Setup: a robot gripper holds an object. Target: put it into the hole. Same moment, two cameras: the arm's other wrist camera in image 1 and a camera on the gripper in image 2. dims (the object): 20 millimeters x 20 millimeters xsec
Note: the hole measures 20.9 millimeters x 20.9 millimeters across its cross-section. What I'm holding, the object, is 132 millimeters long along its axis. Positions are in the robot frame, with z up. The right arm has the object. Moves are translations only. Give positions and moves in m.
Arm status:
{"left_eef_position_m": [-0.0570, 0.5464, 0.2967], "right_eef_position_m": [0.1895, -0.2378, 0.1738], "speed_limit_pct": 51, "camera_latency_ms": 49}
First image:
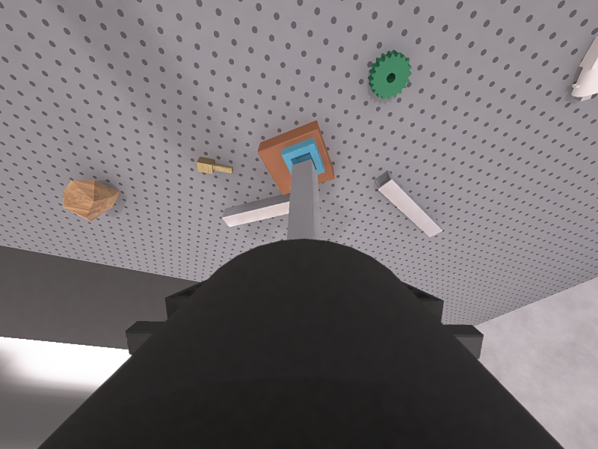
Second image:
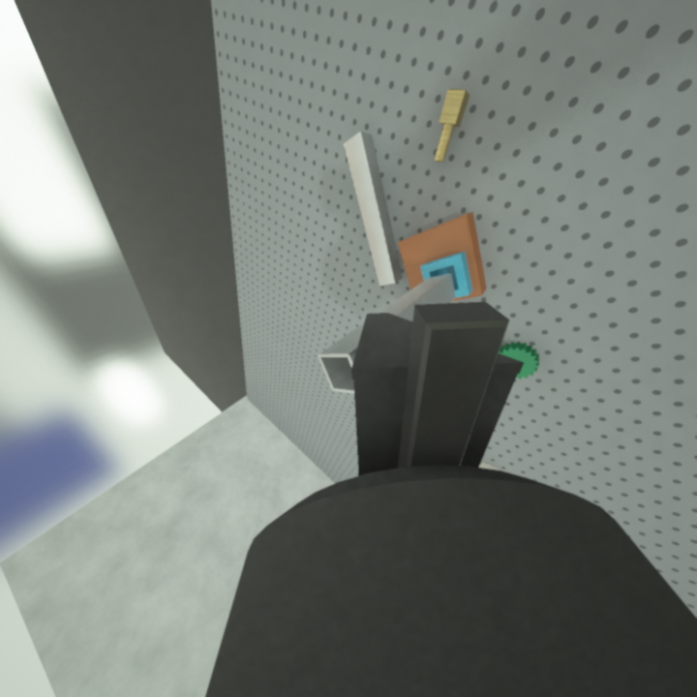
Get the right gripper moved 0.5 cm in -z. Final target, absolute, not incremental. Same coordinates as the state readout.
[0.1895, -0.2378, 0.1688]
